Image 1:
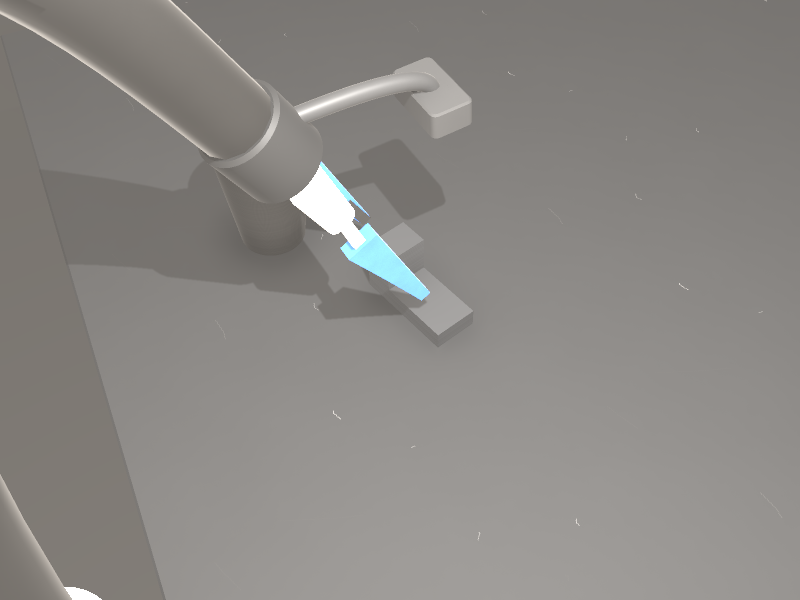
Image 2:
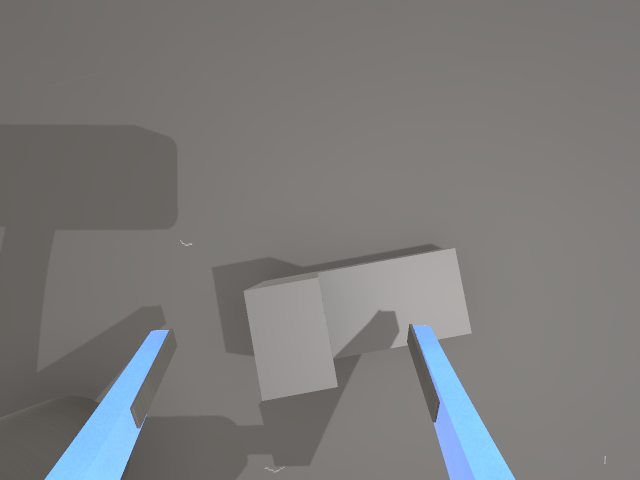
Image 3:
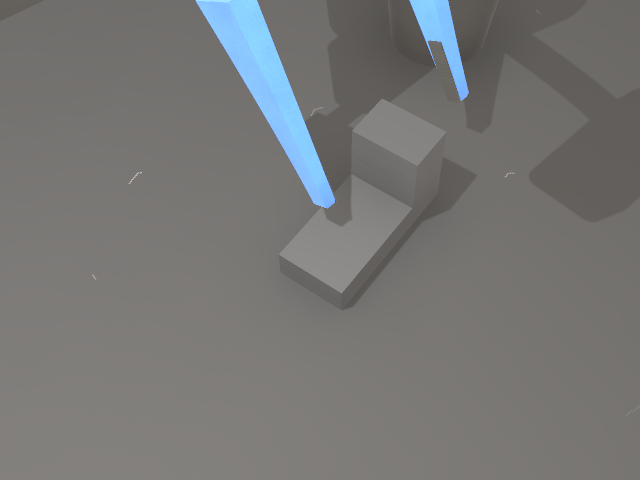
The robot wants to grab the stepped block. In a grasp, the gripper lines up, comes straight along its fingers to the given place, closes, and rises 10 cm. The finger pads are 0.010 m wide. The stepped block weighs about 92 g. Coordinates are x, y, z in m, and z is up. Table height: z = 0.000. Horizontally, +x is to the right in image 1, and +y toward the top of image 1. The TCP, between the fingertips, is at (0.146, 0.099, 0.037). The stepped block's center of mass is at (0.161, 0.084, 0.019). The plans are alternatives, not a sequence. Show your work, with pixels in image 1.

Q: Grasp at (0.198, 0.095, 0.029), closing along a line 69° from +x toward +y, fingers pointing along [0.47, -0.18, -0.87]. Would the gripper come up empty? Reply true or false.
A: Open fingertips: (436, 303) and (470, 226)
Their height above the table: 0.029 m
Way in: clear.
Between the pads: nothing. They close 0.007 m to the side of it.
Answer: true

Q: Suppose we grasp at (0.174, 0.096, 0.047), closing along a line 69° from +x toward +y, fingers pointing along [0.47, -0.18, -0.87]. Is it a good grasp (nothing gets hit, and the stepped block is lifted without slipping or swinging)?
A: Open fingertips: (407, 290) and (444, 212)
Their height above the table: 0.047 m
Way in: clear.
The fingers overlap it by 0.010 m from their tips.
They meet a corner or a slope.
That's too steep for friction to hold.
Answer: No.
